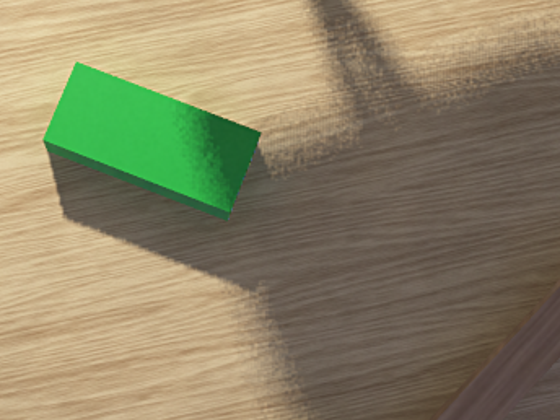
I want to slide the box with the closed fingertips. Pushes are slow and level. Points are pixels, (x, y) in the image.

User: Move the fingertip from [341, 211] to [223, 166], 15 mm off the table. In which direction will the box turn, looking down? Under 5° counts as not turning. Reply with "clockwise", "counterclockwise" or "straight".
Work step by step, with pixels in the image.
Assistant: In the image, it goes mostly left.
The center of mass is at [152, 141].
The push's line passes through the center of mass.
Pushing left, through the center of mass, slides it with almost no turn.
Answer: straight
